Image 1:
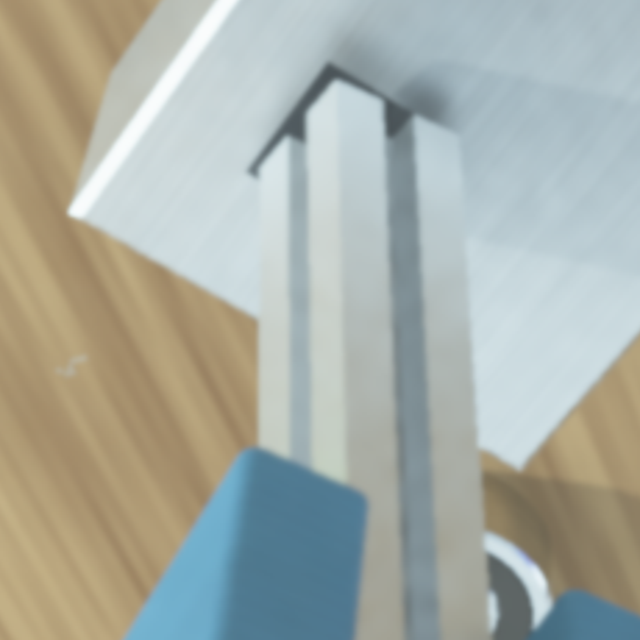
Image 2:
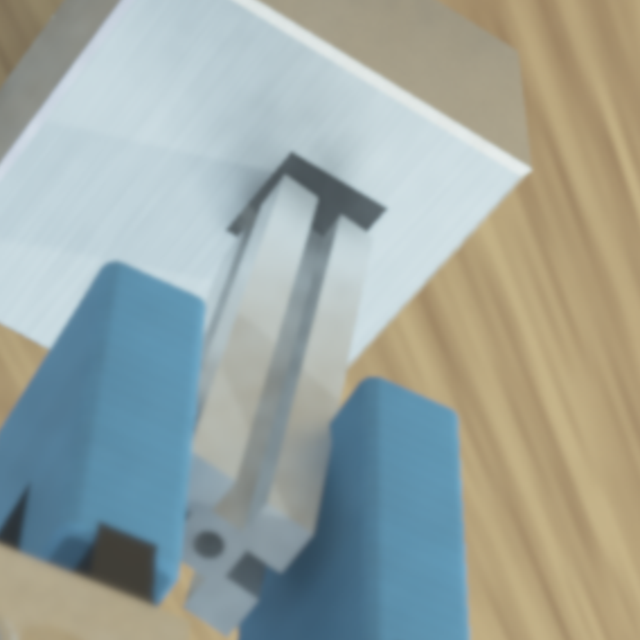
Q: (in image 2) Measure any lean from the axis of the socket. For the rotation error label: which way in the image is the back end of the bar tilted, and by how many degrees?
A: Left, 5.0°
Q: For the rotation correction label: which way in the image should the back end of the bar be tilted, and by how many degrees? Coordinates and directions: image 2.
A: Right, 5.0°
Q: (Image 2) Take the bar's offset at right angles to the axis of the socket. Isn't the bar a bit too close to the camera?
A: No
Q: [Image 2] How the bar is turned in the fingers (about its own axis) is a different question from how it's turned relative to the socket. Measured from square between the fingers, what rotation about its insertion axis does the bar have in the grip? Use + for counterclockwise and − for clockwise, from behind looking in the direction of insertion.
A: -6.8°
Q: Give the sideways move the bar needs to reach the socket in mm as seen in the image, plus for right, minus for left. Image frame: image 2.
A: +0.7 mm
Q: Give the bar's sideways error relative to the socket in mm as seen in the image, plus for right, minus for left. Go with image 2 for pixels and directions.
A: -0.7 mm
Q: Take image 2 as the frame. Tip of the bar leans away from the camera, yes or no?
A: Yes
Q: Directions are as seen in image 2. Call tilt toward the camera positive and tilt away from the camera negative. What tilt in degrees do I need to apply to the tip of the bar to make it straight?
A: +15.5°
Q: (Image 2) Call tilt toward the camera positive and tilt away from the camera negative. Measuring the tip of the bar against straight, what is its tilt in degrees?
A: -15.5°
